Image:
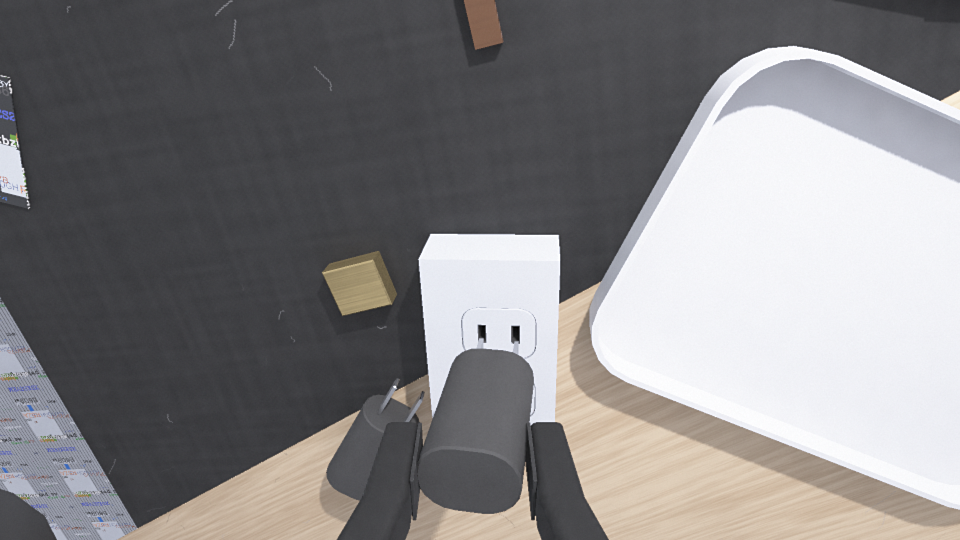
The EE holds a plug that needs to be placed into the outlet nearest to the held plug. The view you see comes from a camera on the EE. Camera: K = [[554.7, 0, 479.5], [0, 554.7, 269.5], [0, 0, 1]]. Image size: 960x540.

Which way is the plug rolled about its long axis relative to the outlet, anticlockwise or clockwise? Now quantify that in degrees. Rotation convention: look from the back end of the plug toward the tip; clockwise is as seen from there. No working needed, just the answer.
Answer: Clockwise, 2 degrees

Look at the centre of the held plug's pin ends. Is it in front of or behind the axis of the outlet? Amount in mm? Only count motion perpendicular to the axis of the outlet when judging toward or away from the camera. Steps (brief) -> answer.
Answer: Tip at (498, 346), outlet at (498, 334)
Gap along the axis ≈ 10.9 mm
Pushed straight in, it lands at (500, 330)
Its miss has a component of 3.7 px toward the viewer
Scale that way ≈ 2.25 px/mm
Offset = 3.7 / 2.25 = 1.6 mm
Final answer: In front, 1.6 mm

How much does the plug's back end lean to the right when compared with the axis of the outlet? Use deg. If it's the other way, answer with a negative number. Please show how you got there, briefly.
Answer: Tip at (498, 346)
50 mm back along its center line: (476, 444)
If it were straight, that would be at (486, 446)
The difference has a component of 9.7 px to the left
At about 3.59 px/mm, that's 9.7 / 3.59 = 2.7 mm
Its back end leans asin(2.7 / 50) = 3° that way, so its tip points to the right
Final answer: -3
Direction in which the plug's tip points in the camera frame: [0.15, -0.42, 0.89]
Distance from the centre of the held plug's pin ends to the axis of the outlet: 1.8 mm
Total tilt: 3 degrees
